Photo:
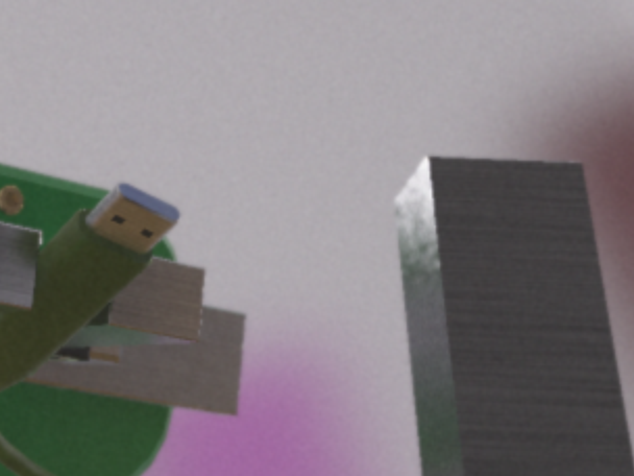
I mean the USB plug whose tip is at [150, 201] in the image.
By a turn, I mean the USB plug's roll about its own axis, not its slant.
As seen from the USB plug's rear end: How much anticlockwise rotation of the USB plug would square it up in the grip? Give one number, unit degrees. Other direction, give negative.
-15
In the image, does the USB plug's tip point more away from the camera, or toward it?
Toward
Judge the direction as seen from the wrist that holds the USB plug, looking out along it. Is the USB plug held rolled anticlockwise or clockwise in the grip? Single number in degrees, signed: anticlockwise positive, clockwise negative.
+15
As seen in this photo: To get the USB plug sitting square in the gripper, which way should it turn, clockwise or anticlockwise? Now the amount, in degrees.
15 degrees anticlockwise
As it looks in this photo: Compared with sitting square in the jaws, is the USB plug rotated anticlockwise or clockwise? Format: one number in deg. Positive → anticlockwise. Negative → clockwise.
-15
